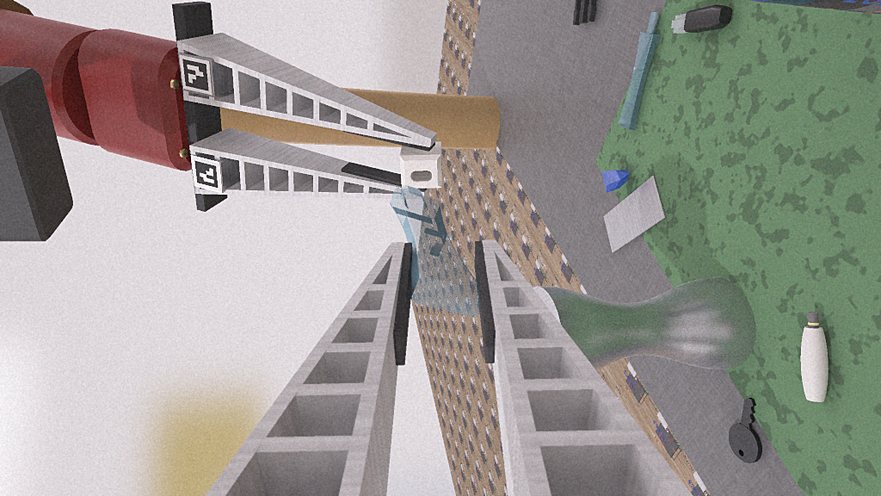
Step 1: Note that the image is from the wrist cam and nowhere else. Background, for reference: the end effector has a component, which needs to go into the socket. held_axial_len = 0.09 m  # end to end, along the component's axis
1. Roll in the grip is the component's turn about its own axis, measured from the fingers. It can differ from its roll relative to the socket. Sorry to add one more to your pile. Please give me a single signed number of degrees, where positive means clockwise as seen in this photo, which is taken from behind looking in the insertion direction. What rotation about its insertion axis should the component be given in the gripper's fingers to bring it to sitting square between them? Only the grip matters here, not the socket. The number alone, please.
-22
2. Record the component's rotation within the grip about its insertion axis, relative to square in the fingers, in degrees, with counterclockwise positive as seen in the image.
-22°
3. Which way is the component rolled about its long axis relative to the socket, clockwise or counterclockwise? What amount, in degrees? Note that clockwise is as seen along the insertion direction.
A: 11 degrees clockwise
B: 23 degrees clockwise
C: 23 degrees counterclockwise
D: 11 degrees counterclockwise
B
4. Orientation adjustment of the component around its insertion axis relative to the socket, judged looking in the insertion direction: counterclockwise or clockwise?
counterclockwise
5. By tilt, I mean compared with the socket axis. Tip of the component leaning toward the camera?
No
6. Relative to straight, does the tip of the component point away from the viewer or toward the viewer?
away
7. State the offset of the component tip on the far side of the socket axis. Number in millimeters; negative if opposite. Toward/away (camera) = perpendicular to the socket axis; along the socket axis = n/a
-2.1
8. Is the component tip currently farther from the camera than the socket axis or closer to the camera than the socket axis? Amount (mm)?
closer, 2.1 mm
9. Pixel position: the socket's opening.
[421, 176]
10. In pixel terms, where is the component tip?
[410, 191]
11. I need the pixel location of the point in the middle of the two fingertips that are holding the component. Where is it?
[443, 255]
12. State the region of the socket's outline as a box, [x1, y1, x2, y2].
[410, 170, 432, 181]
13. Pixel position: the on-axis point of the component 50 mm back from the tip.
[427, 237]
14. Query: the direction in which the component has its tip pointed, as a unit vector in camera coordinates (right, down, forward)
[-0.17, -0.40, 0.90]
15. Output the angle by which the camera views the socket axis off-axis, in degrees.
21 degrees
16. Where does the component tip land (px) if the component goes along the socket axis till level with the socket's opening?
[413, 170]
